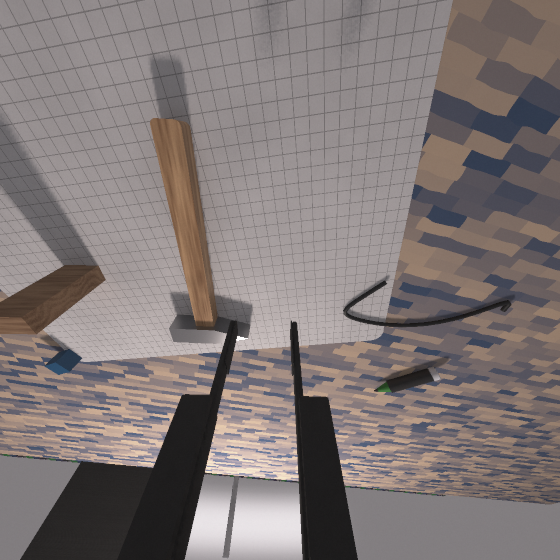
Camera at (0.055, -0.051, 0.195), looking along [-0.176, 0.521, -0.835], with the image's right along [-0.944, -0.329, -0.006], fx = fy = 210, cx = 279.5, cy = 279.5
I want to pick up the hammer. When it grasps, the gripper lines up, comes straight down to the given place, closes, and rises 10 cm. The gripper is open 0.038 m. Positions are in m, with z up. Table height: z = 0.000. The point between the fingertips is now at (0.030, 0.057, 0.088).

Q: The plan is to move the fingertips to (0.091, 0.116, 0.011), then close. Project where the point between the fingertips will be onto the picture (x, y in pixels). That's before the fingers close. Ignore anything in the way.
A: (201, 297)

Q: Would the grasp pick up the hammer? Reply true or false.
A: true

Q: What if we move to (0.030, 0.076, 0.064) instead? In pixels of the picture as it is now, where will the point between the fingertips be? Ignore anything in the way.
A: (259, 320)

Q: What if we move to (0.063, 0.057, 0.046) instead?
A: (230, 281)
